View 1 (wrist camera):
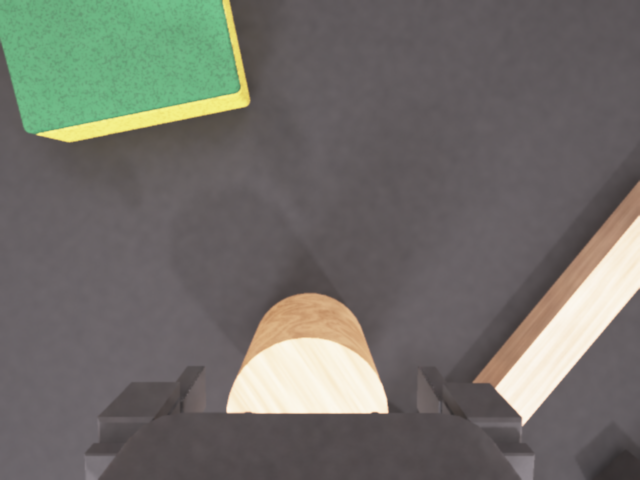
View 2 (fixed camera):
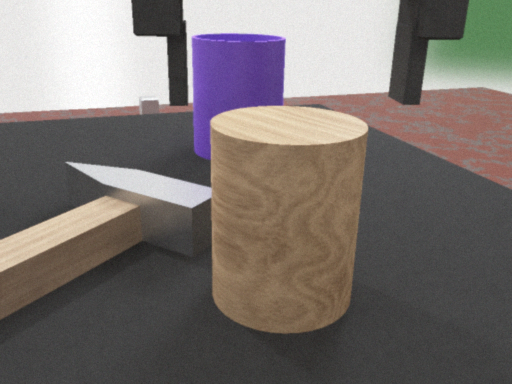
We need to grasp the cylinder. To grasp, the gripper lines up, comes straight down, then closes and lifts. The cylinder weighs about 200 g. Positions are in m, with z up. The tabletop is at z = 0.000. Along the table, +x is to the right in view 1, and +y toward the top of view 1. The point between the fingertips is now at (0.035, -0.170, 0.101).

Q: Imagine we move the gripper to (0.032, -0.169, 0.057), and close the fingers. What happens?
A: It's held firmly, and lifts cleanly.

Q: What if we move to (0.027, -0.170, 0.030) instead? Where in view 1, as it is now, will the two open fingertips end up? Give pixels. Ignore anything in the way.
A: (224, 331) and (374, 332)

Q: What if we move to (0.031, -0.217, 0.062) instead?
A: (219, 444) and (388, 444)

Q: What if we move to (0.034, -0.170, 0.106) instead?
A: (201, 391) and (418, 391)
